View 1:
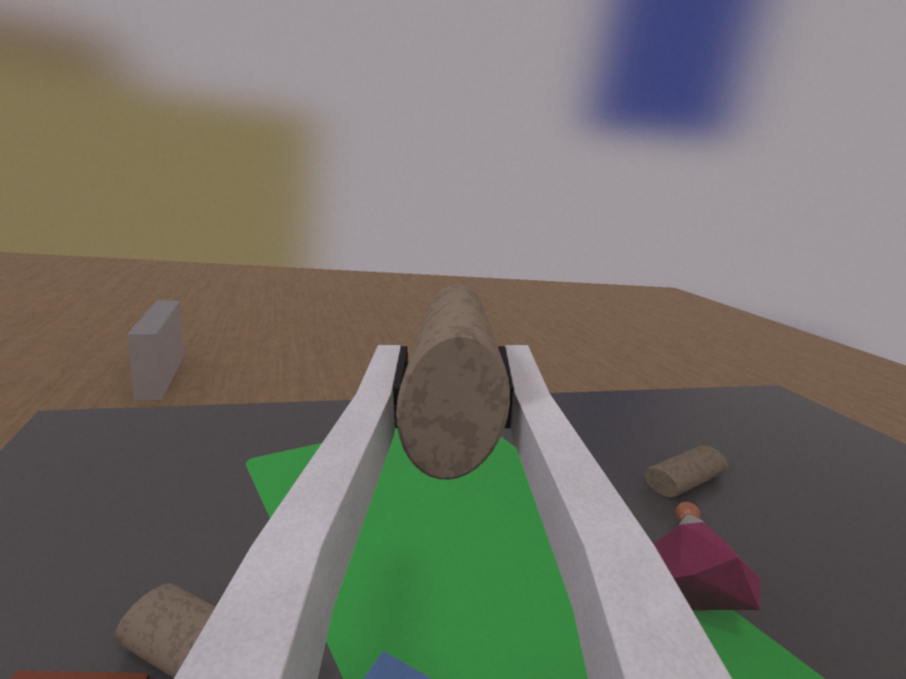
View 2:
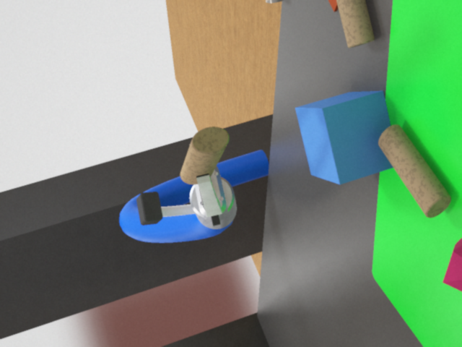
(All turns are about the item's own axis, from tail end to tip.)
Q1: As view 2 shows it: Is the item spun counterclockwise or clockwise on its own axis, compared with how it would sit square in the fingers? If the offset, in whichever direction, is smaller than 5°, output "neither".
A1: Counterclockwise
